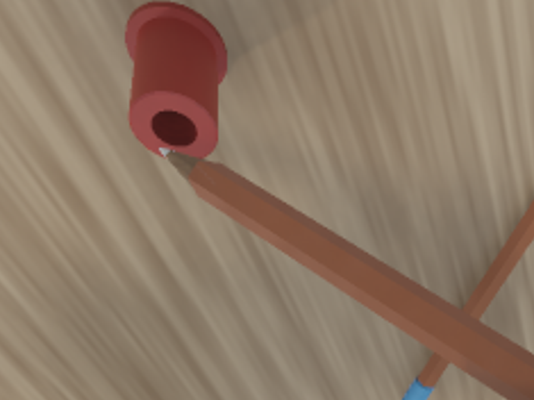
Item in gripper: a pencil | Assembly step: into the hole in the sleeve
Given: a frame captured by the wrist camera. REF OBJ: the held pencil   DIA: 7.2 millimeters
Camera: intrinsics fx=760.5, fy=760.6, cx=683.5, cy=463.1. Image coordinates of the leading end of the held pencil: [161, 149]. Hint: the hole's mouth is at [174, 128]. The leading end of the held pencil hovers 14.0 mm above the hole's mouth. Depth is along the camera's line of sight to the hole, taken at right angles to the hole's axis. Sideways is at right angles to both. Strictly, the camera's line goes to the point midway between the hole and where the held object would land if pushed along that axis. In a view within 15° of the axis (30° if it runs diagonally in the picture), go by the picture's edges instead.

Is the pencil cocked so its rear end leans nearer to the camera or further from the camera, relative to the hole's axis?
Nearer

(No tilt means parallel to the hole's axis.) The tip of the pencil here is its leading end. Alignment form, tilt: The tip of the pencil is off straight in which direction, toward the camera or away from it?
The tip is off straight by 20° away from the camera.

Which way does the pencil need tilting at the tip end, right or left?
Right

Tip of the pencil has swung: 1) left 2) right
1

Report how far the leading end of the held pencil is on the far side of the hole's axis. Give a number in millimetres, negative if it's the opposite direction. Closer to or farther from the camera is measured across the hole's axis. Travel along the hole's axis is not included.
-3.6

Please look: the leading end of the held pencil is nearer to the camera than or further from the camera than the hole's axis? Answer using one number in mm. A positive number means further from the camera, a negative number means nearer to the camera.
-3.6

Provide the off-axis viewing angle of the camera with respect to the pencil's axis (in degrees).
28

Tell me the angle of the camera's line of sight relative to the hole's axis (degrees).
31

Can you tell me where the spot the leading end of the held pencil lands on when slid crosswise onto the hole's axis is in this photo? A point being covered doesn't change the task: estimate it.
[172, 168]

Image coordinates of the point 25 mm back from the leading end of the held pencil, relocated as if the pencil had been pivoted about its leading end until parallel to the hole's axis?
[156, 231]

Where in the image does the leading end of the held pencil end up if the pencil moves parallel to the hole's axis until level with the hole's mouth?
[163, 109]
